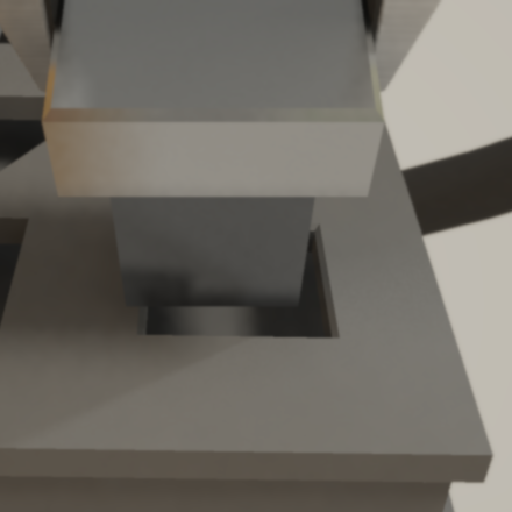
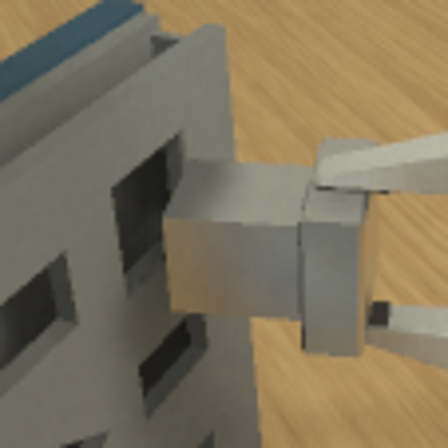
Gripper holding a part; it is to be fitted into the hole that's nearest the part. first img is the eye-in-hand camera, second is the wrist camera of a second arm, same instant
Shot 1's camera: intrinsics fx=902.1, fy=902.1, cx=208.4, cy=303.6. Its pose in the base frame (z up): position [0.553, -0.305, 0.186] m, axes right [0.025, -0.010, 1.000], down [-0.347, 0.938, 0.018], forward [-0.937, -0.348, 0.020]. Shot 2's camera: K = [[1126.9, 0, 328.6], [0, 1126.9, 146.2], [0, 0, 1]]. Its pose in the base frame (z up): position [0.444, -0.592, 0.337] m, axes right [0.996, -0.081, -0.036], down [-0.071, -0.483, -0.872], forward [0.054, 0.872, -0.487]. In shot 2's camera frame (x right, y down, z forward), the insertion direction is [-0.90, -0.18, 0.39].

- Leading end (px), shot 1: [211, 237]
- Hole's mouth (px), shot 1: [235, 274]
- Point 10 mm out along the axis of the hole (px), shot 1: [238, 223]
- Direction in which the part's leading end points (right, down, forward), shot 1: [0.00, 0.54, 0.84]
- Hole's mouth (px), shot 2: [156, 211]
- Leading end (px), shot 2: [181, 233]
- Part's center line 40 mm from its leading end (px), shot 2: [347, 245]
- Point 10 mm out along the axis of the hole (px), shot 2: [191, 220]
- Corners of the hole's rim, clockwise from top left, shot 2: [113, 189], [182, 132], [193, 231], [129, 293]
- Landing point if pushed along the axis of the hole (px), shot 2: [156, 227]
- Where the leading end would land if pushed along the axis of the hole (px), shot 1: [210, 271]
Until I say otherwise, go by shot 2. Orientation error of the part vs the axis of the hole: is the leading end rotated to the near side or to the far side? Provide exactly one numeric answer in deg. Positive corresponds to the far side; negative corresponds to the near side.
-15
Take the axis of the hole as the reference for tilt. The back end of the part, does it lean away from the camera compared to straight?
Yes
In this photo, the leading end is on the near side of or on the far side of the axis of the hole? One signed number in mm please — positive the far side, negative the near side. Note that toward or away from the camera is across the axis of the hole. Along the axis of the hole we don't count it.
+2
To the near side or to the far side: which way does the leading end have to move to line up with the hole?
Near side
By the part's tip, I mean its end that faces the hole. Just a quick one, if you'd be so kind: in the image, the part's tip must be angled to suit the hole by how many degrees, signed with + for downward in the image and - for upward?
-10°
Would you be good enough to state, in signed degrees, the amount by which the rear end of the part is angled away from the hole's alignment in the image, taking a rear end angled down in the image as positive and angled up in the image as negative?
-10°
